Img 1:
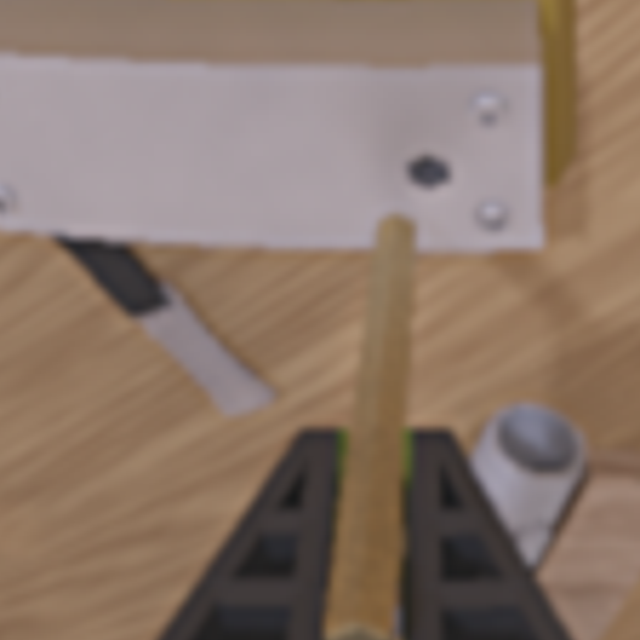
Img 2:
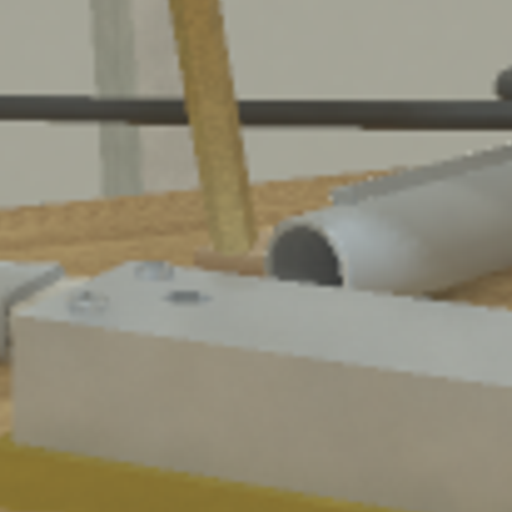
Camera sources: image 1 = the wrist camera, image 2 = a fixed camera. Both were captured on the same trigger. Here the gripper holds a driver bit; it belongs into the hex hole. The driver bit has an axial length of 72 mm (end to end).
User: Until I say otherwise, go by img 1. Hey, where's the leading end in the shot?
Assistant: (397, 230)

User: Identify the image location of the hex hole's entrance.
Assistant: (428, 172)

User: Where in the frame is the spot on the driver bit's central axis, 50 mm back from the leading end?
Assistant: (374, 475)

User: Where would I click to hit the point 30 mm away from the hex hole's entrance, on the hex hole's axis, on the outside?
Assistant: (413, 370)

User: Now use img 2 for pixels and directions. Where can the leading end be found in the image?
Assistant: (235, 245)

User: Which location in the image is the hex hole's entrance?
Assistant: (187, 298)

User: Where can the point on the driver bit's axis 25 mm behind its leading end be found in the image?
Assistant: (198, 27)

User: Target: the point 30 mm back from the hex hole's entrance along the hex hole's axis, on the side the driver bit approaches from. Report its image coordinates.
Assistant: (194, 8)

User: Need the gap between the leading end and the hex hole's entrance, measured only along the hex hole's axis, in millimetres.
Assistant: 5.1 mm

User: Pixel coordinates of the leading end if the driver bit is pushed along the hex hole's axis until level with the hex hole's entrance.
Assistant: (234, 293)

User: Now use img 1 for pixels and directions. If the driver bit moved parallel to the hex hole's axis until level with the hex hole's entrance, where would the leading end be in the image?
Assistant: (400, 200)

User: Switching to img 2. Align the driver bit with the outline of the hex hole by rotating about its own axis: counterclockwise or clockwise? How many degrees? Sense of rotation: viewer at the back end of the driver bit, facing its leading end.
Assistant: Unclear from this view: probably between 18° clockwise and 19° counterclockwise. I'd look again from closer, or from another side.

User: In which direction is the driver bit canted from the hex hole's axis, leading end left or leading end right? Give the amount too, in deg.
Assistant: right, 10°

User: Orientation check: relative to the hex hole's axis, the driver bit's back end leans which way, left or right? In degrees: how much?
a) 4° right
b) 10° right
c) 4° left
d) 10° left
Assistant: d

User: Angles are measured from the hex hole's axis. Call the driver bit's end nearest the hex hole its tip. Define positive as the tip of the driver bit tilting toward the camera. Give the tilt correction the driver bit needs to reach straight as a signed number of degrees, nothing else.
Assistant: 17

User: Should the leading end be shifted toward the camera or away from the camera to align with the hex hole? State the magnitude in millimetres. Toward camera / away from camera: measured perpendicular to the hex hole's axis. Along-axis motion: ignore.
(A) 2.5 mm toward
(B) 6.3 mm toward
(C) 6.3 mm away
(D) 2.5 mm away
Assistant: A

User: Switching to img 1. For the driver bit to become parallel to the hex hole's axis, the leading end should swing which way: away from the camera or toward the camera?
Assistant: toward

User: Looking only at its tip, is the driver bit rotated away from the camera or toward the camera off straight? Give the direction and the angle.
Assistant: Away from the camera, 19°
